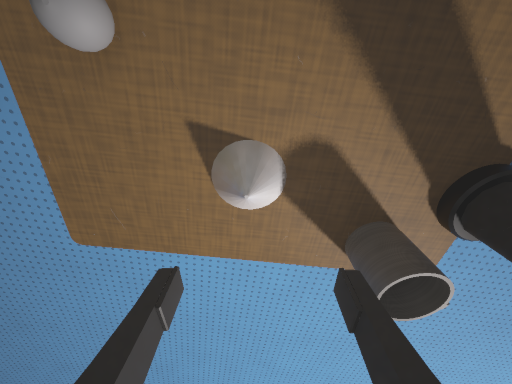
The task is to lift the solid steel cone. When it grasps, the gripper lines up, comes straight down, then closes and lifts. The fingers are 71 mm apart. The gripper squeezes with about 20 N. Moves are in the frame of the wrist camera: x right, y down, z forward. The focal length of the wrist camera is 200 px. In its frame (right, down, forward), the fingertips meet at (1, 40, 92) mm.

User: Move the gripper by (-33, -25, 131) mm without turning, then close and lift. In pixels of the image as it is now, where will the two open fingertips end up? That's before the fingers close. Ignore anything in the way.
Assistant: (195, 204) and (259, 204)

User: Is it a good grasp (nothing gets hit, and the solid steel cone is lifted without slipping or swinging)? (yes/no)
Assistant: no
